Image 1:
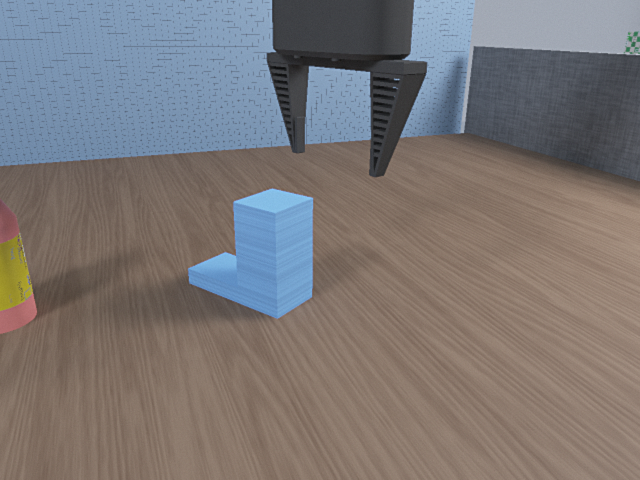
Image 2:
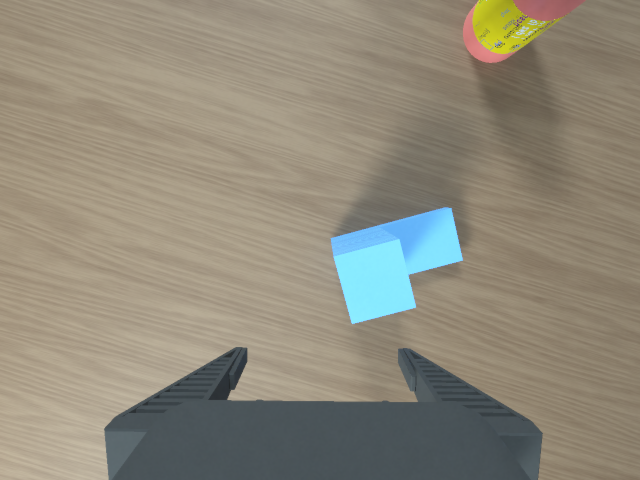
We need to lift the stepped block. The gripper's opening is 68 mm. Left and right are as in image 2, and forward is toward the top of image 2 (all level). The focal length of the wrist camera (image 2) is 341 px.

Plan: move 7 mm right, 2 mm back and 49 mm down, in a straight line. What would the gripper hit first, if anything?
Nothing
